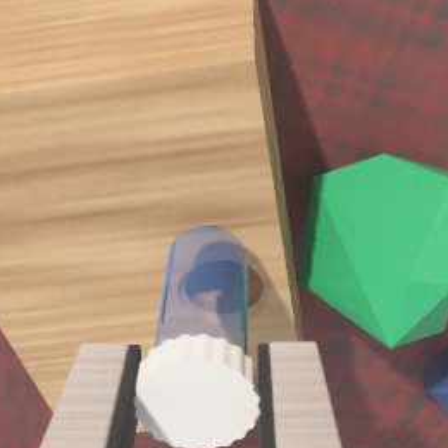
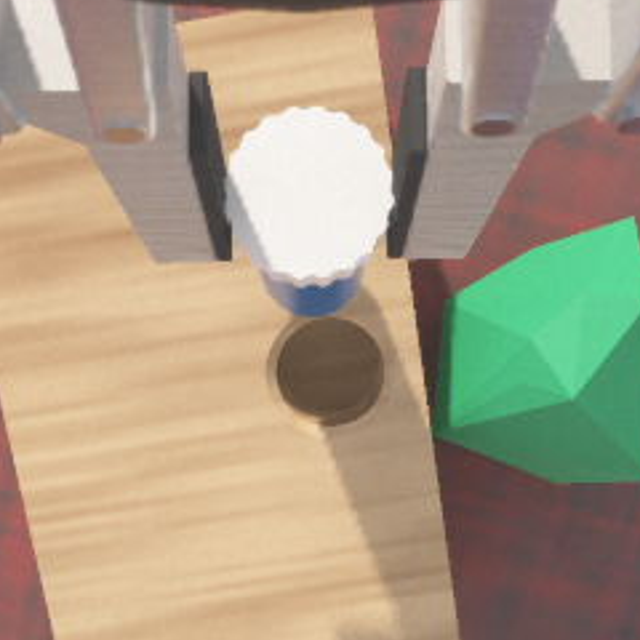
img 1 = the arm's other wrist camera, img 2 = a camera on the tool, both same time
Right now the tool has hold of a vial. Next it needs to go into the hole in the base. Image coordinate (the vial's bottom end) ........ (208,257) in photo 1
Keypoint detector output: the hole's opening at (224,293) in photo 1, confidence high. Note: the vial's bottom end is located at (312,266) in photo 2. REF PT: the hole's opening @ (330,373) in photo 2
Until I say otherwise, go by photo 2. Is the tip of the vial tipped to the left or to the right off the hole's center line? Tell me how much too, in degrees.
1 deg right
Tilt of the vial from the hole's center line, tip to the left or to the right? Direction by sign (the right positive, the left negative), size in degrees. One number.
1
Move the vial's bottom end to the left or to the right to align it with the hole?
Right
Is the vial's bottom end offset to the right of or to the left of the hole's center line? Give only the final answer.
Left
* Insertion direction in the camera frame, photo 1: [-0.02, -0.77, 0.64]
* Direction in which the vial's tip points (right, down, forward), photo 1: [-0.01, -0.61, 0.79]
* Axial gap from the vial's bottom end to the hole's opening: 7.0 mm
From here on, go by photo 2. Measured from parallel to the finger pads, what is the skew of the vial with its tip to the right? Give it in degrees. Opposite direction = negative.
1
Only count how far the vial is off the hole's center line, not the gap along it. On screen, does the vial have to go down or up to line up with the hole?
Down
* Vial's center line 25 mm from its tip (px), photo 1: (203,319)
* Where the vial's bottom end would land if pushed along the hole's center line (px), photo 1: (208,237)
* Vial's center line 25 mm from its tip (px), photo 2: (310,235)
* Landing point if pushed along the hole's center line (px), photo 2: (312,265)
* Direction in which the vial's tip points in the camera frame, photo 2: [0.03, -0.03, 1.00]
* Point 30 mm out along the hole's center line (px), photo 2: (333,393)
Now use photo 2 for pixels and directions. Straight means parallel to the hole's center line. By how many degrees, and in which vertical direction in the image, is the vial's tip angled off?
12° down
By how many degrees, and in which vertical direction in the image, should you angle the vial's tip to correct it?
12° up
